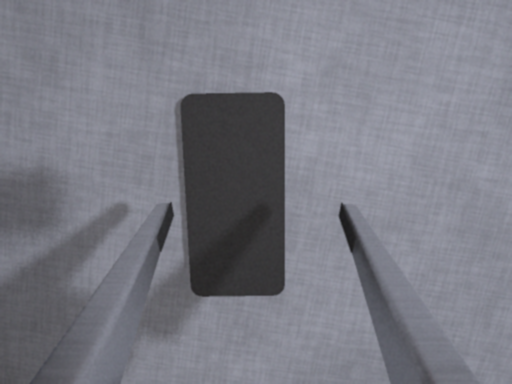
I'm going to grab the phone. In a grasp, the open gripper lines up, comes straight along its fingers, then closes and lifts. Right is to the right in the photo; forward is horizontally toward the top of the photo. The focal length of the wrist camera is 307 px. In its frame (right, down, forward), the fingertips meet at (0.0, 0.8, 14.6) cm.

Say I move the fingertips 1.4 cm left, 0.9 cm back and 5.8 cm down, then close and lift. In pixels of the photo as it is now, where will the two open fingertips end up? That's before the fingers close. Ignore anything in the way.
(175, 201) and (294, 202)

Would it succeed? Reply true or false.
true

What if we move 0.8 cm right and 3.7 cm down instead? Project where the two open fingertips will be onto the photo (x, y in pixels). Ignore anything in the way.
(203, 194) and (336, 195)

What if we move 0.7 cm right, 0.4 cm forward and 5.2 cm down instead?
(205, 184) and (329, 184)
